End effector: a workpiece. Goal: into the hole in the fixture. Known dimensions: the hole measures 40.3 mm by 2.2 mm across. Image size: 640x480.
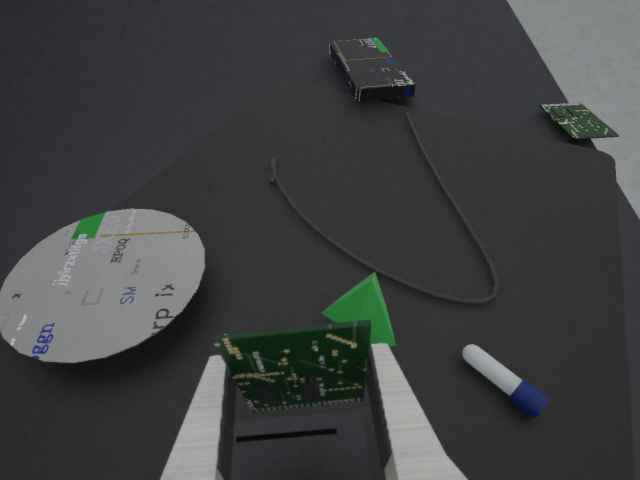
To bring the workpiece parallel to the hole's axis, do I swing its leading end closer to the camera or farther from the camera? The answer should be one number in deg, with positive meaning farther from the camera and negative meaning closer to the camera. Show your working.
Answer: Leading end at (307, 404)
50 mm back along its center line: (294, 342)
If it were straight, that would be at (305, 331)
The difference has a component of 9.6 px closer to the camera
At about 3.34 px/mm, that's 9.6 / 3.34 = 2.9 mm
Its tail end leans asin(2.9 / 50) = 3° that way, so its leading end points farther from the camera
Answer: -3
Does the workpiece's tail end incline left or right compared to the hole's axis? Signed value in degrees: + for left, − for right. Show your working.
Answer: Leading end at (307, 404)
50 mm back along its center line: (294, 342)
If it were straight, that would be at (305, 331)
The difference has a component of 11.7 px left
At about 3.77 px/mm, that's 11.7 / 3.77 = 3.1 mm
Its tail end leans asin(3.1 / 50) = 4° that way, so its leading end points right
Answer: 4
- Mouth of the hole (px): (286, 435)
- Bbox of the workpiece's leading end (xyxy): [252, 396, 362, 412]
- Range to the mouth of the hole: 17.9 cm
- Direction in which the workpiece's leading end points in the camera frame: [0.05, 0.64, 0.76]
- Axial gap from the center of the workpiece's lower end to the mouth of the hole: 25.8 mm
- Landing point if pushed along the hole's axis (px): (308, 429)
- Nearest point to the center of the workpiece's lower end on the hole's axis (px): (283, 410)
